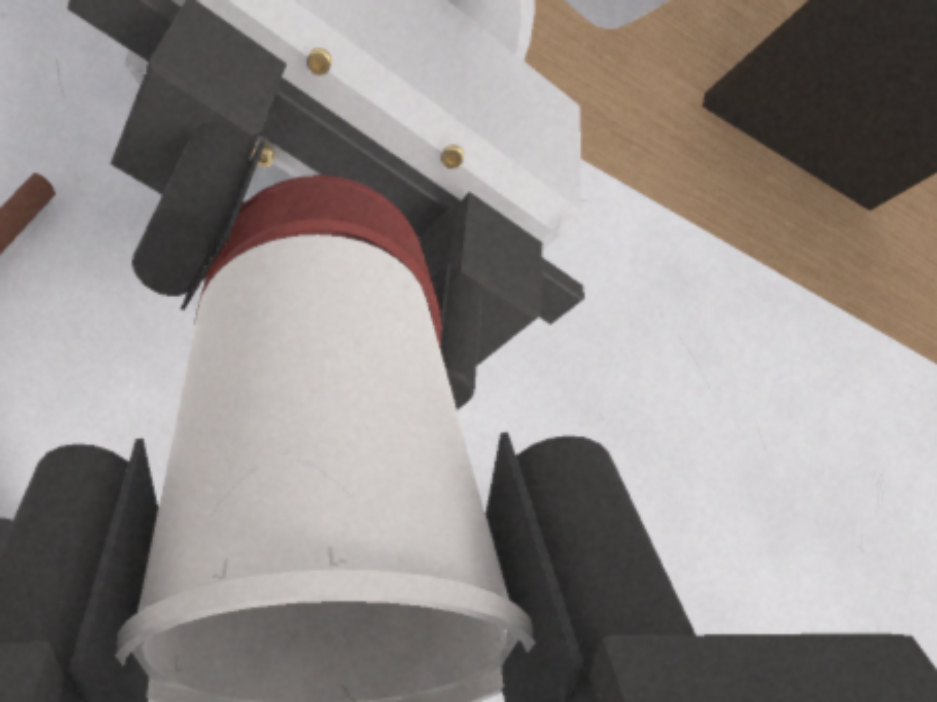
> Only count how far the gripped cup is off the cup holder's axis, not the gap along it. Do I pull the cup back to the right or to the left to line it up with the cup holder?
right
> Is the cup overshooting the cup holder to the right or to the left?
left
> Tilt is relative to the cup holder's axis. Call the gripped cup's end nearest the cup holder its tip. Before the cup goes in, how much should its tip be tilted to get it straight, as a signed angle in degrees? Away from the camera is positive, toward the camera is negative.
+20°
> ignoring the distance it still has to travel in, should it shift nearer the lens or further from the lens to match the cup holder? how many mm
further from the lens, 18.3 mm
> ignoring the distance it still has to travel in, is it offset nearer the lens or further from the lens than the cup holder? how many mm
nearer the lens, 18.3 mm
